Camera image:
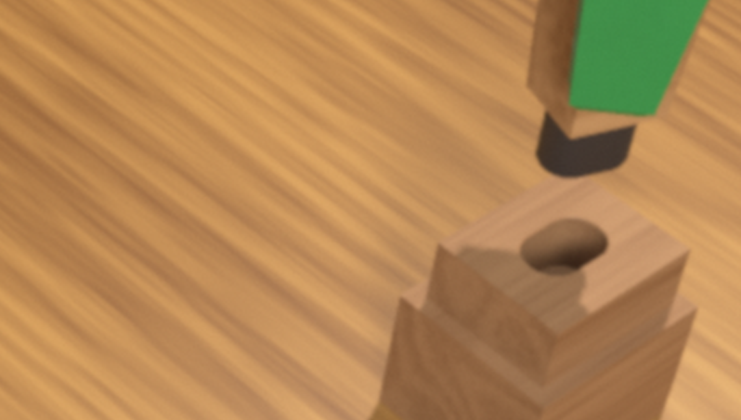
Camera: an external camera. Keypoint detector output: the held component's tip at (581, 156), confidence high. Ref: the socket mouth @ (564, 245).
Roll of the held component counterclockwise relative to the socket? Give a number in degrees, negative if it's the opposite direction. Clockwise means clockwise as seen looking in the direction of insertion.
-19

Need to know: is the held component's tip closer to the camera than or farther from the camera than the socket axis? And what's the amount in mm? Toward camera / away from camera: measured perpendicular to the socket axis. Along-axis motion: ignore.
1.5 mm farther
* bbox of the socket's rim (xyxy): [520, 217, 608, 275]
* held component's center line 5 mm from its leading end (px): (590, 119)
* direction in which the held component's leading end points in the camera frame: [-0.02, 0.73, 0.69]
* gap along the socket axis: 11.3 mm
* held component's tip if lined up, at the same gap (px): (585, 167)
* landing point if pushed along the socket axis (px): (560, 235)
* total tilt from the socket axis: 1°
